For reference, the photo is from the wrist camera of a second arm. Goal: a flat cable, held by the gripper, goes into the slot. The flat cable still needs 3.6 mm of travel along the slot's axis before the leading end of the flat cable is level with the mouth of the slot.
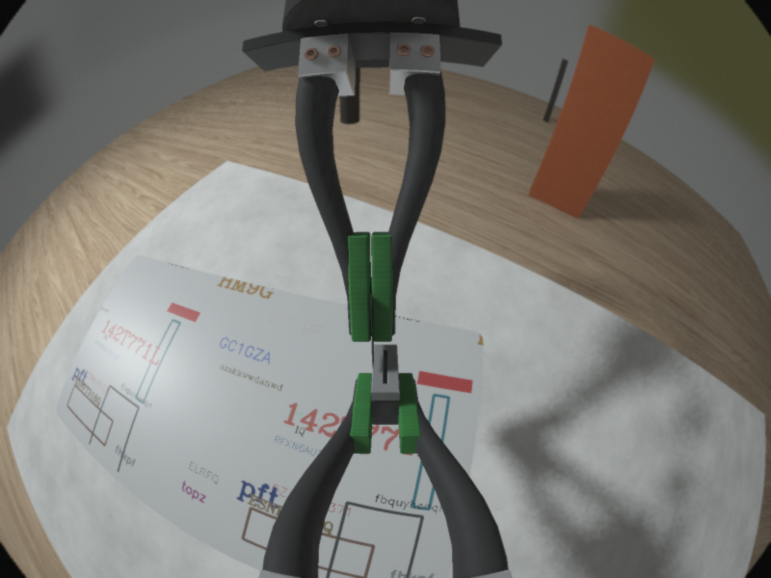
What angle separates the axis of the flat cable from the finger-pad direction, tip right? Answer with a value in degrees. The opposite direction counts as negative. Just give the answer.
0
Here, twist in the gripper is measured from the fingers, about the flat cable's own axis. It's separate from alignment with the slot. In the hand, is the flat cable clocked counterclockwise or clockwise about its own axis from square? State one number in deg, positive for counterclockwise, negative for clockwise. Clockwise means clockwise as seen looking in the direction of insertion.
2
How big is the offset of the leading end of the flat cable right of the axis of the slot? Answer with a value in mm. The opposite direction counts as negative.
-5.5
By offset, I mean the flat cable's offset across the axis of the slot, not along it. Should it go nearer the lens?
Yes
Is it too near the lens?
No
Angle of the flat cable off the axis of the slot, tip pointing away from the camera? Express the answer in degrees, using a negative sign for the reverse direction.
5
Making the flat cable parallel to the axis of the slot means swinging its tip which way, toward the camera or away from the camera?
toward
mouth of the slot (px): x=385, y=365
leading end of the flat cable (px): x=373, y=351
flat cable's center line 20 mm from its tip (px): x=371, y=316
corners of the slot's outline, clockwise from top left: x=383, y=350, x=387, y=350, x=387, y=383, x=383, y=383
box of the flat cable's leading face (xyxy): [372, 336, 374, 368]
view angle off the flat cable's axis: 46 degrees
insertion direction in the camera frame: [0.00, 0.90, 0.44]
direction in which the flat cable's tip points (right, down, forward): [0.00, 0.86, 0.52]
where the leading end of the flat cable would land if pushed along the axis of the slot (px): x=373, y=357
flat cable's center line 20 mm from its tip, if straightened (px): x=372, y=314
